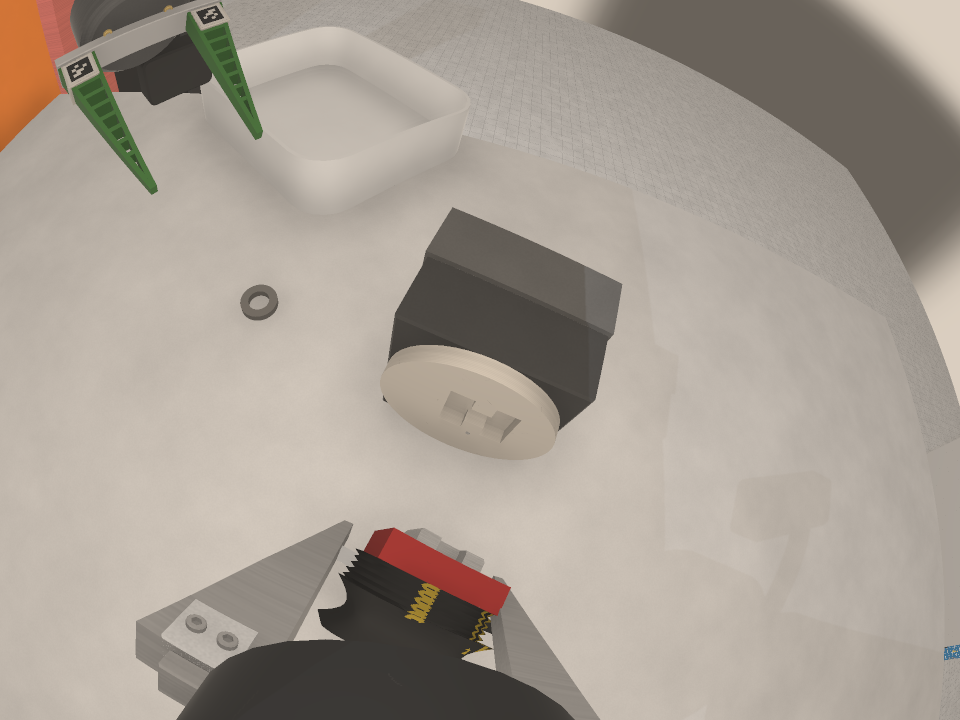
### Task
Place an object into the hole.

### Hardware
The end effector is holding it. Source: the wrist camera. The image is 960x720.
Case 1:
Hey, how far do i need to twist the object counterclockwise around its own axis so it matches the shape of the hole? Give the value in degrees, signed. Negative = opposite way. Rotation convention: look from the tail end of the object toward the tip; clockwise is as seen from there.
9

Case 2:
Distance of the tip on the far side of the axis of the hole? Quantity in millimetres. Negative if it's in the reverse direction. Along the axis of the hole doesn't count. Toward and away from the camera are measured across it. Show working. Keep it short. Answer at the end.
Tip at (443, 544), hole at (477, 419)
Gap along the axis ≈ 50.7 mm
Pushed straight in, it lands at (484, 433)
Its miss has a component of 10.9 px away from the camera
Scale that way ≈ 0.95 px/mm
Offset = 10.9 / 0.95 = 11.5 mm
Answer: 11.5

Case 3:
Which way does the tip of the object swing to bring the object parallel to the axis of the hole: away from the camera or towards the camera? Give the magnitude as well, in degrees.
0°

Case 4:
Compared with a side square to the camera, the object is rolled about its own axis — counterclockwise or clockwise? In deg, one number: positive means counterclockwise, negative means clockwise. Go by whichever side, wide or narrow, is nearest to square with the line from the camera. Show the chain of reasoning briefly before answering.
Across its tip, its midline runs from (415, 528) to (471, 558)
Square to the camera, that would run from (414, 529) to (473, 558)
So it's rolled about 15° clockwise
Answer: -15

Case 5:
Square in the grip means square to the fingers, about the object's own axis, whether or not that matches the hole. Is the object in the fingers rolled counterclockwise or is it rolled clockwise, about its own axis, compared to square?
Clockwise

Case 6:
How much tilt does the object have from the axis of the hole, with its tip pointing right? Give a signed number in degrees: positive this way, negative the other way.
6

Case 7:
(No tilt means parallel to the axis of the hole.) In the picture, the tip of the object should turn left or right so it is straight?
left

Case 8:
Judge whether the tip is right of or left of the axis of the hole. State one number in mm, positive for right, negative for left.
4.9

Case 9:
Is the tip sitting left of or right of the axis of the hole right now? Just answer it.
Right
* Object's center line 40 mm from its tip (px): (398, 633)
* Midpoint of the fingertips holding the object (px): (421, 557)
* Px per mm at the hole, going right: 2.5
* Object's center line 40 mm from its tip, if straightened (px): (408, 638)
